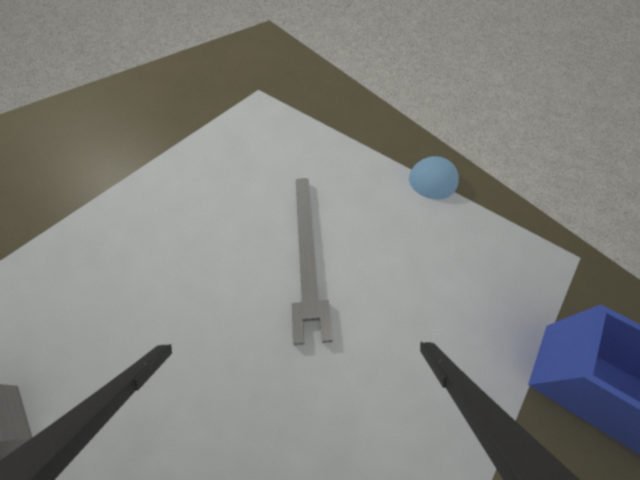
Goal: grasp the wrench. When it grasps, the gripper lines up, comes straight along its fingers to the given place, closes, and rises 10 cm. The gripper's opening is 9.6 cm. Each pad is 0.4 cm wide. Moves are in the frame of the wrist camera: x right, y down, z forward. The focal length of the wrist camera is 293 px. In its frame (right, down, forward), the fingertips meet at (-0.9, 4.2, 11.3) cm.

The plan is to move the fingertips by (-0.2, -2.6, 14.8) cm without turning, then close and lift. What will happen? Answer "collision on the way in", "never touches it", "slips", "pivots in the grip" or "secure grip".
secure grip

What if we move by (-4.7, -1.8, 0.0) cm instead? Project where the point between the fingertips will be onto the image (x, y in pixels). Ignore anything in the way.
(174, 299)

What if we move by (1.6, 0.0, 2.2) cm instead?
(334, 329)

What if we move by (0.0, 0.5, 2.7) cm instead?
(300, 337)

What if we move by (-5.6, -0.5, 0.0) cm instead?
(152, 333)
